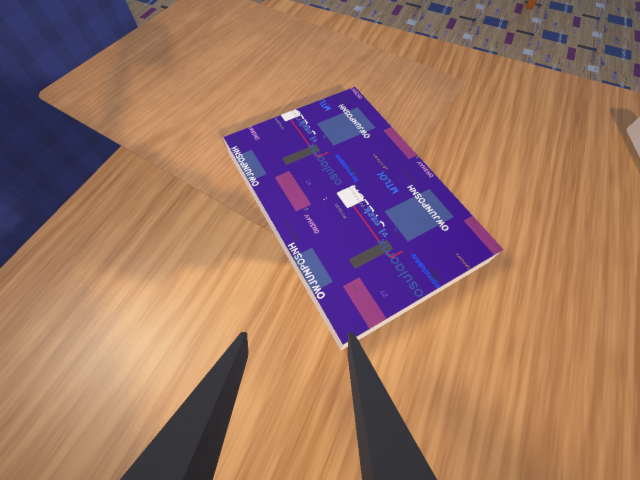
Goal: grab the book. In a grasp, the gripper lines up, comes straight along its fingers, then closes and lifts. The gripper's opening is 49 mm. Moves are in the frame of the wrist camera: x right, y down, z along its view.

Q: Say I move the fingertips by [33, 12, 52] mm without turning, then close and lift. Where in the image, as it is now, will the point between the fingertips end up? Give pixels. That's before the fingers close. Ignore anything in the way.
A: [354, 336]

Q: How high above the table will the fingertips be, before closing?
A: 13 mm

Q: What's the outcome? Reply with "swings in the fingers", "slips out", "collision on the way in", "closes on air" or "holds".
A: slips out
